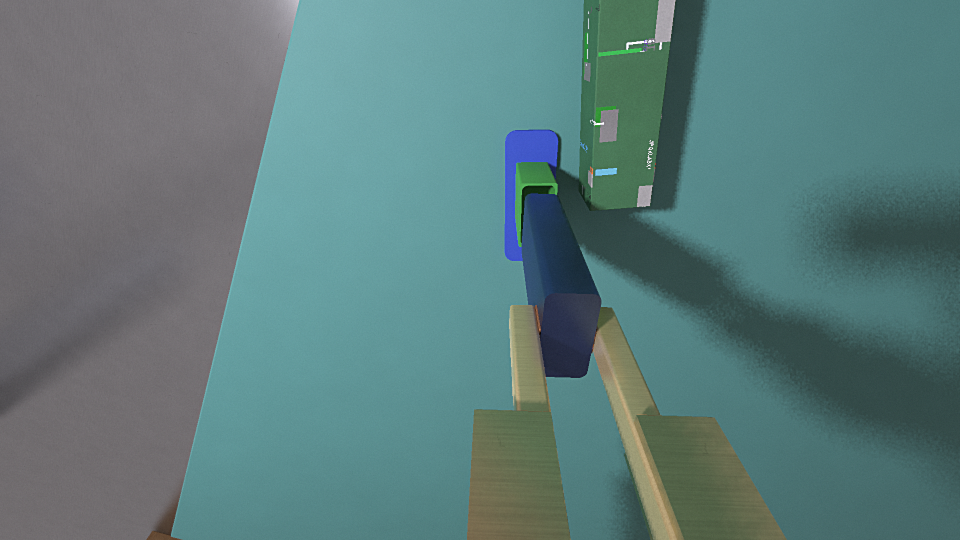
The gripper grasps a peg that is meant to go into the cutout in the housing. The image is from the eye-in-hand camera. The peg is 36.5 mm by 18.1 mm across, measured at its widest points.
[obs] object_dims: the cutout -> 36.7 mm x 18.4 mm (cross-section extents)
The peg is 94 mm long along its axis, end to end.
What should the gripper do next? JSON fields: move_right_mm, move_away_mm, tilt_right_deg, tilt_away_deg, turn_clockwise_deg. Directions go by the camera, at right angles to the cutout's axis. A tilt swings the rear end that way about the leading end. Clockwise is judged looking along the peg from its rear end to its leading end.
{"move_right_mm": -0.1, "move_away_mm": -0.1, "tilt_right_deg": 0, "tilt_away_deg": 0, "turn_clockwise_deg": -2}

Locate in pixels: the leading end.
[539, 225]

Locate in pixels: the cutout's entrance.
[537, 216]

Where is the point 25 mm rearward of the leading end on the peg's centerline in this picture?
[544, 246]

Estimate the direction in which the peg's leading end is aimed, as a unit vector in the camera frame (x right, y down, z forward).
[0.03, -0.50, 0.86]

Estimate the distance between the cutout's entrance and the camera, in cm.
22.9 cm

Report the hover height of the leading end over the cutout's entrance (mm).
13.3

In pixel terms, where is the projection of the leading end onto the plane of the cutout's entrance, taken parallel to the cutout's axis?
[537, 216]

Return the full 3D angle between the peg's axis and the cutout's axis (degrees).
0
